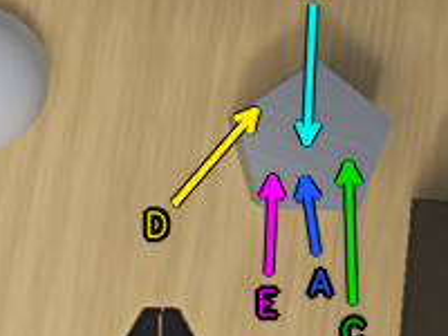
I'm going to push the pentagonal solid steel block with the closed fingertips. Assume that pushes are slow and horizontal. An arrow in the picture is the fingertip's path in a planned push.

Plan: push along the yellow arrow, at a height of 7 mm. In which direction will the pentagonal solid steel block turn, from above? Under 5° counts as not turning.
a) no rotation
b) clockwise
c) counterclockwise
b
